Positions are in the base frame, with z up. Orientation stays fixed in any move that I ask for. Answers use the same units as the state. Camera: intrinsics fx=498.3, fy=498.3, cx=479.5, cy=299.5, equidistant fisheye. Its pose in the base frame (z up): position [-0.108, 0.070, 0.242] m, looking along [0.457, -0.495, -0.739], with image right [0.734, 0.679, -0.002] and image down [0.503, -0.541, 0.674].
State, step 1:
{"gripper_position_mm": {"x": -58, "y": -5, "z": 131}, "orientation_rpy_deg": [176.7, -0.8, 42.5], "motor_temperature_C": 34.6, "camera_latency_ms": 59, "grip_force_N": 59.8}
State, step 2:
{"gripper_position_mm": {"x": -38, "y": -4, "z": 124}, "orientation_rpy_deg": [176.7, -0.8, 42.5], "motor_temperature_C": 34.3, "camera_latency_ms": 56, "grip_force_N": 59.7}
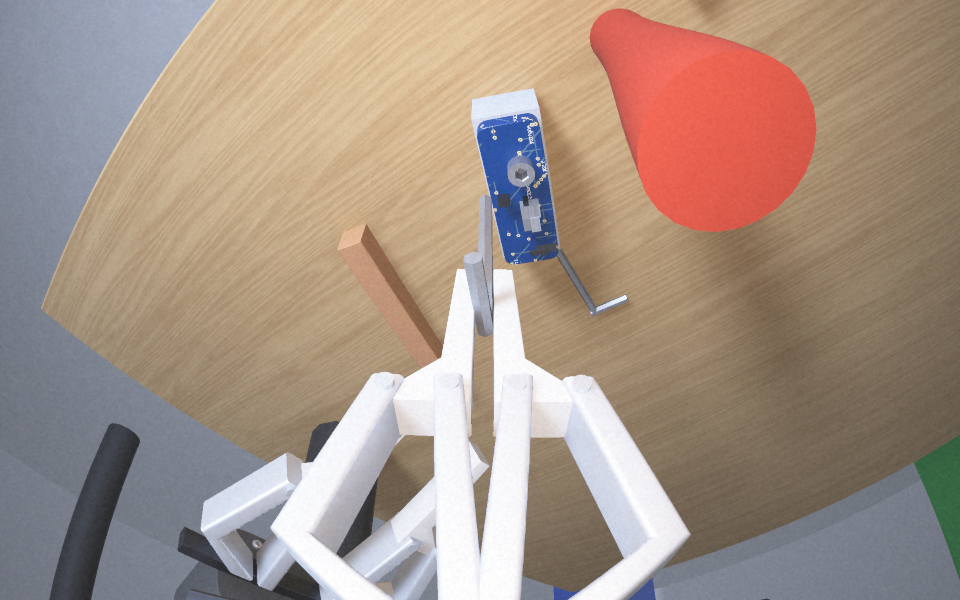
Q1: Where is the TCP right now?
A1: {"x": -38, "y": -4, "z": 124}
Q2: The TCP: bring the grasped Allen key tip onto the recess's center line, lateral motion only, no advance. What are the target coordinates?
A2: {"x": -24, "y": 4, "z": 124}
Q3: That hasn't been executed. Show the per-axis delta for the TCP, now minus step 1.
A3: {"x": 20, "y": 1, "z": -7}
